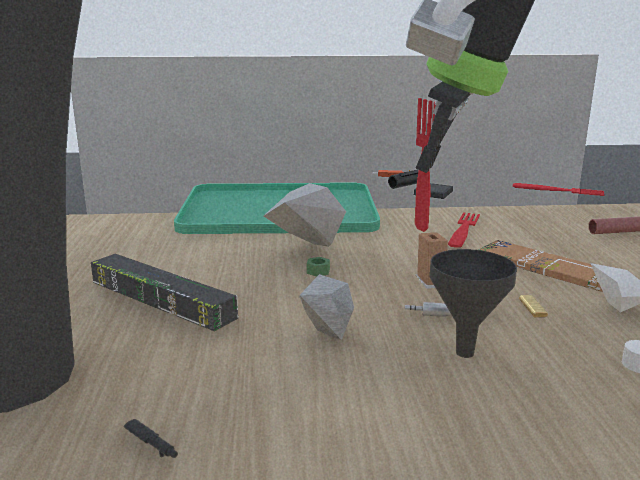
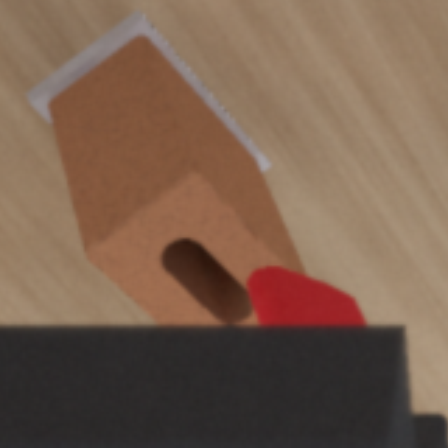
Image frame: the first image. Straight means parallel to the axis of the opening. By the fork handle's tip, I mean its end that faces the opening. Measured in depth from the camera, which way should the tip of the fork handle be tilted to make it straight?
Toward the camera
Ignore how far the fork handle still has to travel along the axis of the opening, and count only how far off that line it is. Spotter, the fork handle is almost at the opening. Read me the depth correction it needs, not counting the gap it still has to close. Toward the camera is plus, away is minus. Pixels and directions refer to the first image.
+0.7 mm
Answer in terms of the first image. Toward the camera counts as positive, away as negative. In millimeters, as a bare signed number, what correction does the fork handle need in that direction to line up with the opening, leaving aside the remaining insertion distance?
0.7
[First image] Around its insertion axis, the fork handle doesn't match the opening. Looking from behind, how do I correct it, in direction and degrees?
Clockwise by 29°
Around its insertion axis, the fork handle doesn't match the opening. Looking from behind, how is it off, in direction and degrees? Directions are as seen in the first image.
Counter-clockwise by 29°
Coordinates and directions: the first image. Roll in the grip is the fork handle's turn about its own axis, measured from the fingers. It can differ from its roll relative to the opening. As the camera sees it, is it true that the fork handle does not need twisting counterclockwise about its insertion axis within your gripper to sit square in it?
No
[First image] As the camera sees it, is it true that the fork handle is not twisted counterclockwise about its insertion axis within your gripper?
Yes
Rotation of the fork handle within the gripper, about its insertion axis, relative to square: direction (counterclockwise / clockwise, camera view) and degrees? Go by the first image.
clockwise, 31°
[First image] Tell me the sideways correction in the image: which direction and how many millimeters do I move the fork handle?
Right, 10.0 mm
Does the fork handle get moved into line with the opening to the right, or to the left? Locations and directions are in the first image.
right
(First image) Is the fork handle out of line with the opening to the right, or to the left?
left
